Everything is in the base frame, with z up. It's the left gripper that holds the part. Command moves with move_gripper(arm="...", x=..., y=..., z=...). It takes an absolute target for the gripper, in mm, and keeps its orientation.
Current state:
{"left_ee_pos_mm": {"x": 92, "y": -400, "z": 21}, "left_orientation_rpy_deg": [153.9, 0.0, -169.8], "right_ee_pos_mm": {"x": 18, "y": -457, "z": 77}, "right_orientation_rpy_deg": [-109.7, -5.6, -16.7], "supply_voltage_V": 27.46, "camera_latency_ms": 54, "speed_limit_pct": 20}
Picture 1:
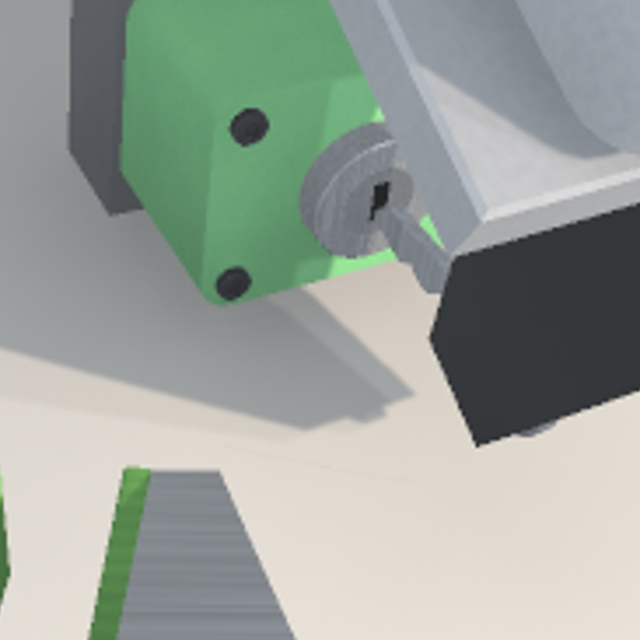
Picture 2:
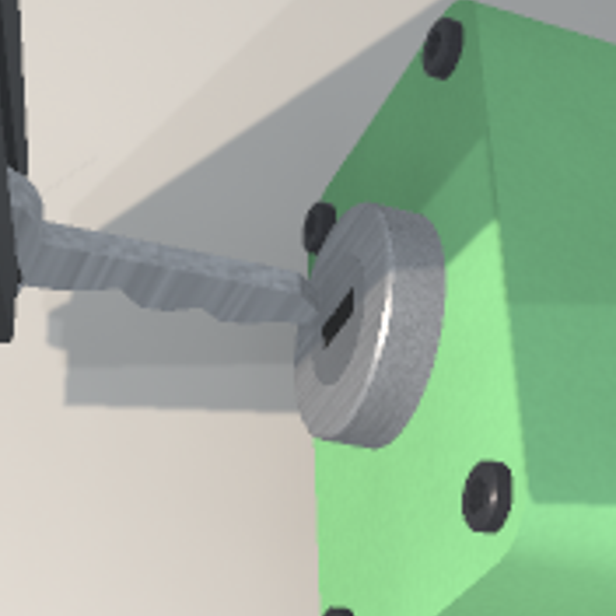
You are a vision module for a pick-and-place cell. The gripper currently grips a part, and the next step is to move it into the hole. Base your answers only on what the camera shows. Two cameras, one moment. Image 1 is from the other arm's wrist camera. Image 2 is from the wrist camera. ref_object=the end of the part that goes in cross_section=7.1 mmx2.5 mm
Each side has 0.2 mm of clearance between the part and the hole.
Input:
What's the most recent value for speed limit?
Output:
20%
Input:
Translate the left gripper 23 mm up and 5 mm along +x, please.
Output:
move_gripper(arm="left", x=97, y=-400, z=44)
